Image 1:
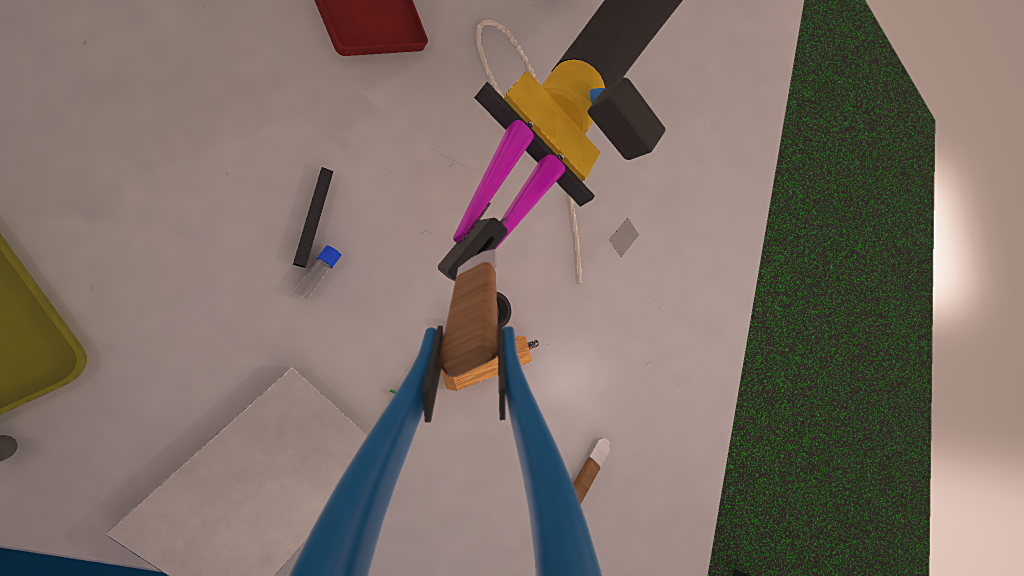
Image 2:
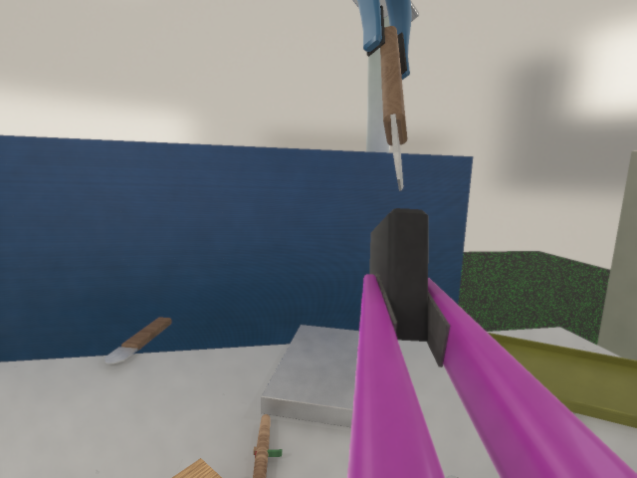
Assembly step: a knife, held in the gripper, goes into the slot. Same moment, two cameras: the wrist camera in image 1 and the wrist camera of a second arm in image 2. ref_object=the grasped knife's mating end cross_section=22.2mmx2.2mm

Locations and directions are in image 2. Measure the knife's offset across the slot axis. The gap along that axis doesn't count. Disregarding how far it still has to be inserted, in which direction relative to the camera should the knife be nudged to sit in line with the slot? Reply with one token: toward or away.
toward

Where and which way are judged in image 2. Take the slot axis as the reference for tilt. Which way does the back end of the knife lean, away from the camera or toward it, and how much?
Away from the camera, 22 degrees.

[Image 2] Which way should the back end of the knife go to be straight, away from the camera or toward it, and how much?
Toward the camera, 22 degrees.

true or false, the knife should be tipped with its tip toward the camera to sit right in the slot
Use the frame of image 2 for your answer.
false

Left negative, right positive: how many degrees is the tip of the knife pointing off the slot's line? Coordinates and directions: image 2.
4°

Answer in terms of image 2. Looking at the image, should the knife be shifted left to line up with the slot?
Yes
